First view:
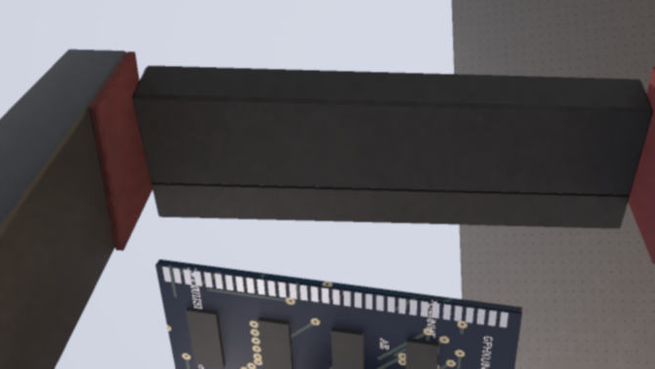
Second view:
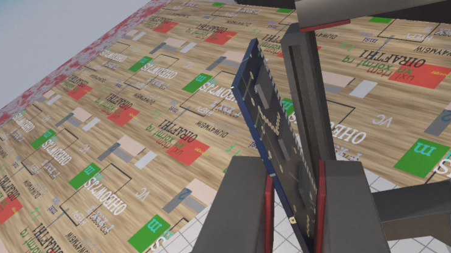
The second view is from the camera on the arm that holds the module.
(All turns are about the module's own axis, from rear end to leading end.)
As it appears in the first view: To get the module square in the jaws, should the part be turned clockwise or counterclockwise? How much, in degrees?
Counterclockwise, 22 degrees
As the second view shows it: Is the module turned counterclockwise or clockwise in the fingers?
Counterclockwise
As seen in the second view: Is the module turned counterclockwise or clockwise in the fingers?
Counterclockwise
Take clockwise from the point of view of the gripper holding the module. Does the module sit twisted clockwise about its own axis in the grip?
No
